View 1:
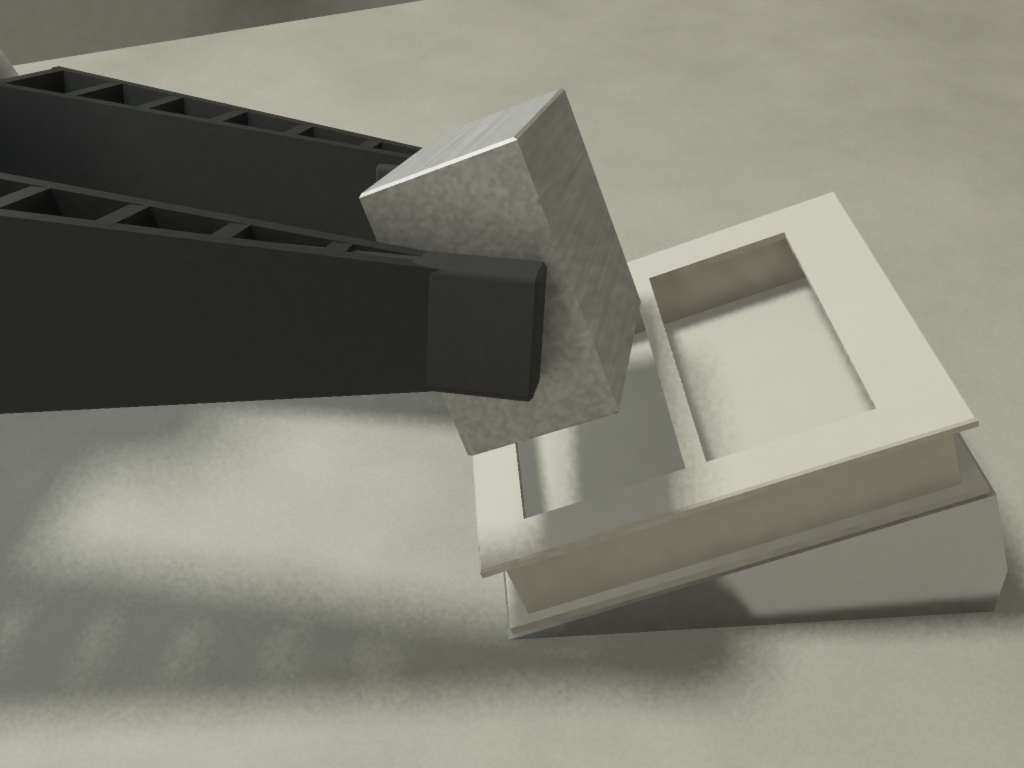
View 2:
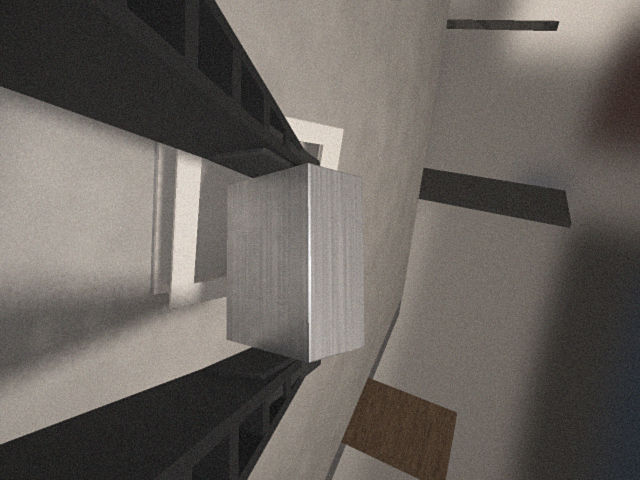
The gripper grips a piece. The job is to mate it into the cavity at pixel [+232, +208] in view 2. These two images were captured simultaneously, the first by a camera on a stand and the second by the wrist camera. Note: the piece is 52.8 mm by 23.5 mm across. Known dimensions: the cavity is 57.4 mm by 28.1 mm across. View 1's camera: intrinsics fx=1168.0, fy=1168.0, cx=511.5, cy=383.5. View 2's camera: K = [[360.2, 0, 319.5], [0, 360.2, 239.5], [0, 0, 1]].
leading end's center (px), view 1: [564, 372]
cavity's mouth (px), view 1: [583, 390]
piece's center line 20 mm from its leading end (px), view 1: [521, 260]
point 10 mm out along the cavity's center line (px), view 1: [566, 348]
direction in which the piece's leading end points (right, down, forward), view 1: [0.36, 0.89, 0.28]
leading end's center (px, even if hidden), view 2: [254, 261]
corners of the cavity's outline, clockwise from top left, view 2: [203, 126], [269, 136], [254, 272], [193, 283]
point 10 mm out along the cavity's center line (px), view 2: [247, 214]
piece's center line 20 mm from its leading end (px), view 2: [290, 261]
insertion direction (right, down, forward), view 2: [-0.72, -0.28, 0.64]
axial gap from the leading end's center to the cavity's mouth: 17 mm
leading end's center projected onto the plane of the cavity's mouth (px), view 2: [229, 248]
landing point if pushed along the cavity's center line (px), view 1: [595, 445]

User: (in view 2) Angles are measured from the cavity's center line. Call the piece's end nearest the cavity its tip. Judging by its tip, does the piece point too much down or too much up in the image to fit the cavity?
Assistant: down

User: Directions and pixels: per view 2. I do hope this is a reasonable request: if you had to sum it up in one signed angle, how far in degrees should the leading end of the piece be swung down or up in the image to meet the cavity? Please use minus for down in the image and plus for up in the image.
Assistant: +17°

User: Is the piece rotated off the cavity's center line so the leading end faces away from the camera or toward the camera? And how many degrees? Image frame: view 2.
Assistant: 9 deg away

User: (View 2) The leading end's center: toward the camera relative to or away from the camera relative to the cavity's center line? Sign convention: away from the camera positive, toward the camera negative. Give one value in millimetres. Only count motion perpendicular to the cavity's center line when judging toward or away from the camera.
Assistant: 7

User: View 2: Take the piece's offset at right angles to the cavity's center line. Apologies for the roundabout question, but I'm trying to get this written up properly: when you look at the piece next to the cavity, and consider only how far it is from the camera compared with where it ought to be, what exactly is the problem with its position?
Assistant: It's too far from the camera

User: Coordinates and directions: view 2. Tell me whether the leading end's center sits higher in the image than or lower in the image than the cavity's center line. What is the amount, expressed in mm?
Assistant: 15 mm lower

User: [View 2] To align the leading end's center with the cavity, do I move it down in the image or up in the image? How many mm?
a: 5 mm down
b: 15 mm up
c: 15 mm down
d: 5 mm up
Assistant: b

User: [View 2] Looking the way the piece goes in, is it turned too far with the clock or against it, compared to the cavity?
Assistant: With it
